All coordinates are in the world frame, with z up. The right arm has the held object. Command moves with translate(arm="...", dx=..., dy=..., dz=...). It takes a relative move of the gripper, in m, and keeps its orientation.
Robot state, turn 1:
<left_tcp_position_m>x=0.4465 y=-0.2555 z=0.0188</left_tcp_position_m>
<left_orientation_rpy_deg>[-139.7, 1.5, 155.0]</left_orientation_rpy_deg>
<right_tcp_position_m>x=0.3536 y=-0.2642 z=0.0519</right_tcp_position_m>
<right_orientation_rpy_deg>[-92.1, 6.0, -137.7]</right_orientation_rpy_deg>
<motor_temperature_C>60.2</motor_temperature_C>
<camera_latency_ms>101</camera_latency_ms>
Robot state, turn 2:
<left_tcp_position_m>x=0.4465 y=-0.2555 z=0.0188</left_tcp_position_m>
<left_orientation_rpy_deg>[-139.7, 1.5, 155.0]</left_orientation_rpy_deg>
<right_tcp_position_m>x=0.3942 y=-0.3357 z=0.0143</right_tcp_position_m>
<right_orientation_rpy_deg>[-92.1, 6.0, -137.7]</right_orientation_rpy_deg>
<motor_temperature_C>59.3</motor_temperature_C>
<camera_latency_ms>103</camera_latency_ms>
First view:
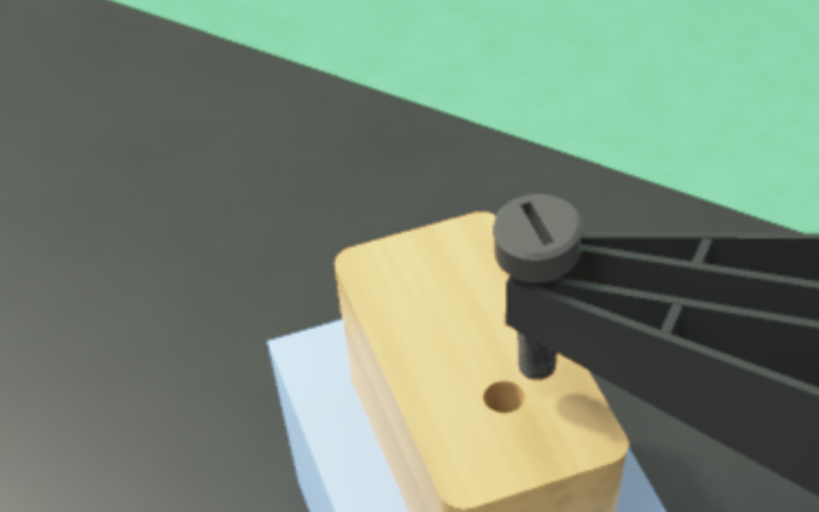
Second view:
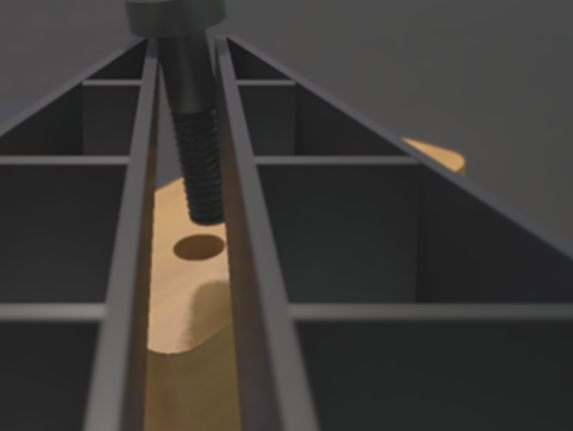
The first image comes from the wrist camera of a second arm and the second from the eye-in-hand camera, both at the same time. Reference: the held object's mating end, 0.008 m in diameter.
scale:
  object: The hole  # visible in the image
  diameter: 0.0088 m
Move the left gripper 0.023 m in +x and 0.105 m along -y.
translate(arm="left", dx=0.0230, dy=-0.1050, dz=0.0000)
